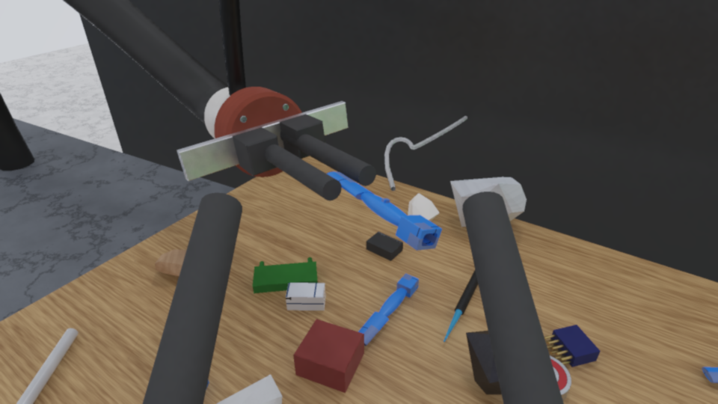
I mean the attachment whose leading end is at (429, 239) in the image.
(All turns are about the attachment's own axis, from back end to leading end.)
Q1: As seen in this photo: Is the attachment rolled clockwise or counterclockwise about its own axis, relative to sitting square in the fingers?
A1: Clockwise
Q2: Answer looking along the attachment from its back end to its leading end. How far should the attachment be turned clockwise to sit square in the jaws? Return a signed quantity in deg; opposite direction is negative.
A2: 22.1
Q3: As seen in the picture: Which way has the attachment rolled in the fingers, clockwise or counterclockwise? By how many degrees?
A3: 22.1° clockwise
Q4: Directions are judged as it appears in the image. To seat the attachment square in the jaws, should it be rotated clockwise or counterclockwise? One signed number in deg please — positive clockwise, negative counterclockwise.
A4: -22.1
